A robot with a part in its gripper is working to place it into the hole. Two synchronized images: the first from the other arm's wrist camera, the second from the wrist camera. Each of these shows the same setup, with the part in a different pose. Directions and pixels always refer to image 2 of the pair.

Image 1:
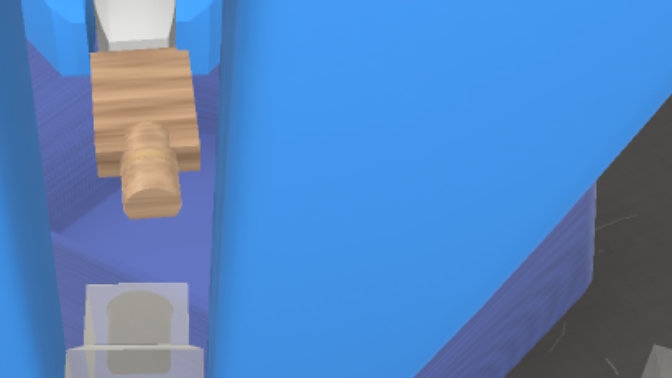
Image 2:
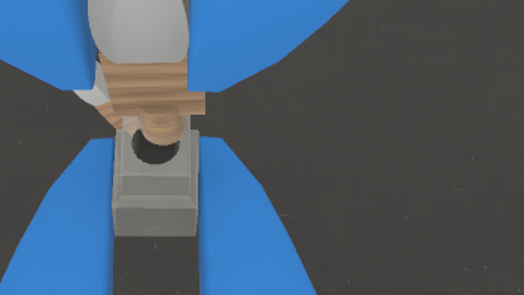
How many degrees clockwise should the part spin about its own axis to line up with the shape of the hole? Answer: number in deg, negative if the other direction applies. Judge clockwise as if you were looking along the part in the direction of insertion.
0
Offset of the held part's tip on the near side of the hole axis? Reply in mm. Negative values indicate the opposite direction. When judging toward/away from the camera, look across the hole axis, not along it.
3.0
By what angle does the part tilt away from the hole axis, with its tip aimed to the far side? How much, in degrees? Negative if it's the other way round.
0
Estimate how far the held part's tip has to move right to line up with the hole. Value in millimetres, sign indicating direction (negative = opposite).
-1.3
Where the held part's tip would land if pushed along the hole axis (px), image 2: (164, 160)

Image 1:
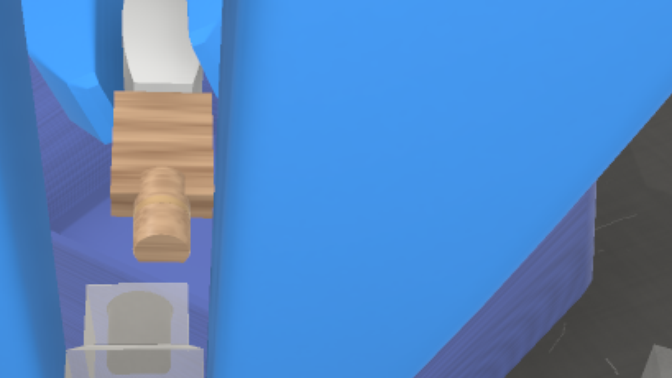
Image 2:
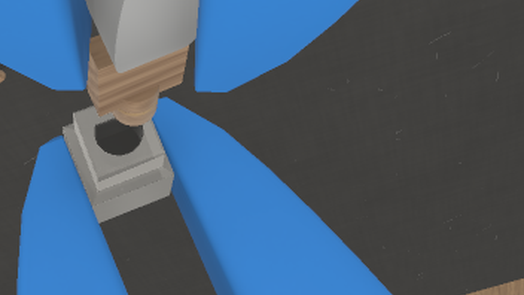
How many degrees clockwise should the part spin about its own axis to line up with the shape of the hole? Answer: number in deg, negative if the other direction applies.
3
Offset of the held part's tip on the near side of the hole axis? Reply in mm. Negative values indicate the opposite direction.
-1.3
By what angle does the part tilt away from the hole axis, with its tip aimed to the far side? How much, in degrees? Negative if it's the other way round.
0
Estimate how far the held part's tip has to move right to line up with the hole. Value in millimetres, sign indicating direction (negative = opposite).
-1.9
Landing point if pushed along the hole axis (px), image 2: (132, 123)

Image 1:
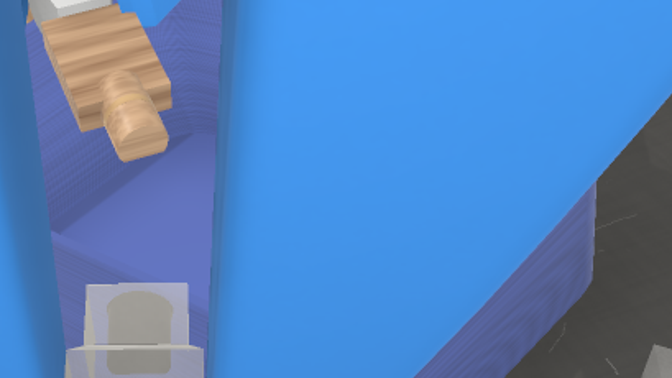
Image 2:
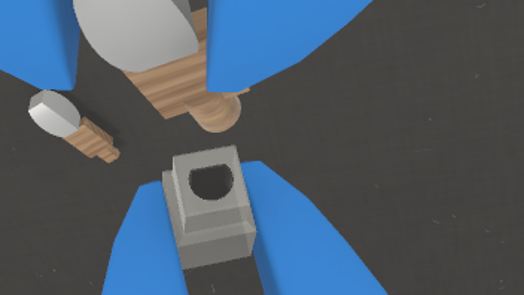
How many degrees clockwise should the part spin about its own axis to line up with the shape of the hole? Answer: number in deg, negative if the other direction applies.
0
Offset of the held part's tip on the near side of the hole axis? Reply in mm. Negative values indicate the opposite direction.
0.0
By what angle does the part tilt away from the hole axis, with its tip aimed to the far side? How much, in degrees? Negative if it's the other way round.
6
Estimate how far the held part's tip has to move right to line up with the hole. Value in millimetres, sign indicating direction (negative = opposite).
0.0
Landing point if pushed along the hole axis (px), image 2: (211, 179)

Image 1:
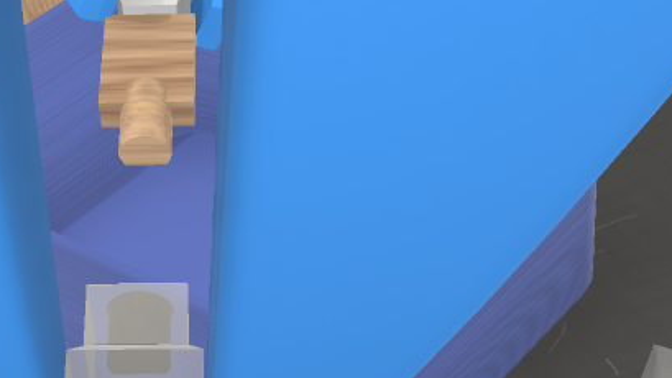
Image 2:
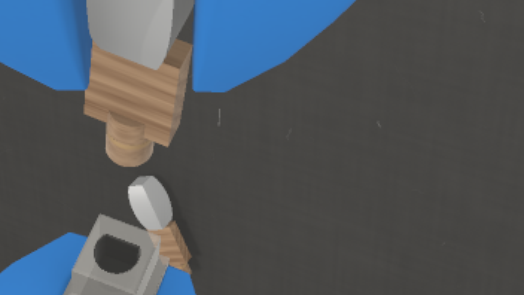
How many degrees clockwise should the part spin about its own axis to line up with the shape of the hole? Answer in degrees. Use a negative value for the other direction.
-2
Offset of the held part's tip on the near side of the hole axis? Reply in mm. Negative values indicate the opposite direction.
-2.5
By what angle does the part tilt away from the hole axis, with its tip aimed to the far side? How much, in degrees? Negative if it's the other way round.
0
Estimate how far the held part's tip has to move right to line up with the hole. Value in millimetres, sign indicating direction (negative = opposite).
-0.9
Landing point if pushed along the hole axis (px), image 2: (124, 237)

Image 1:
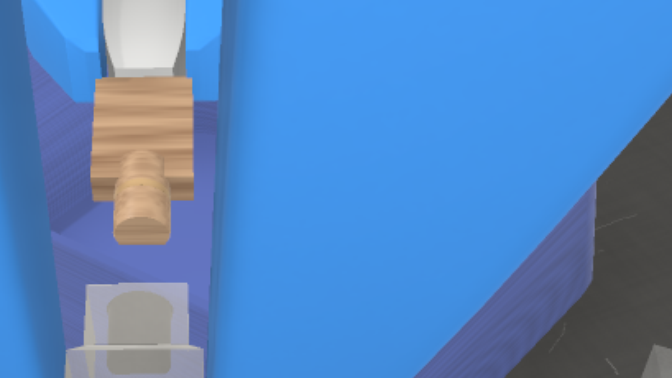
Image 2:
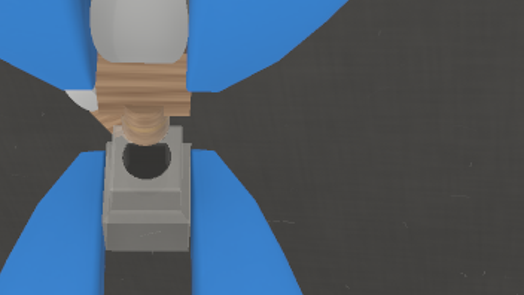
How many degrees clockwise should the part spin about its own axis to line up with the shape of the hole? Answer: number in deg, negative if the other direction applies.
0
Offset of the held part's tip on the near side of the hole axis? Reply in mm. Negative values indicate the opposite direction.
0.0
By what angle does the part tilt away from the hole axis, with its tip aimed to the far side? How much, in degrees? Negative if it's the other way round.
0
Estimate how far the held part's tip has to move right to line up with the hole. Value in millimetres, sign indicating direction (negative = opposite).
0.0
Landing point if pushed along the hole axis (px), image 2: (146, 156)
